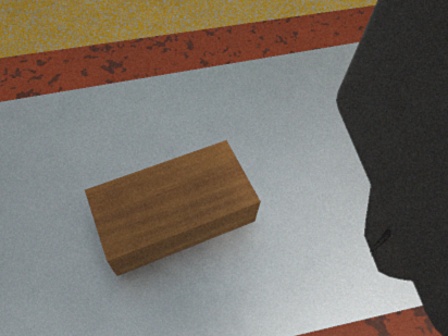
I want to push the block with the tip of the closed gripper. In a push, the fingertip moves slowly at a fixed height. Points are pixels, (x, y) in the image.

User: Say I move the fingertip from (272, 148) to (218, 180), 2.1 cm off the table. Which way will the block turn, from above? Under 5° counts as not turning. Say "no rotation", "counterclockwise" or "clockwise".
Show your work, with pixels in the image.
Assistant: In the image, it goes mostly left.
The center of mass is at (173, 206).
The push's line passes through the center of mass.
Pushing left, through the center of mass, slides it with almost no turn.
Answer: no rotation
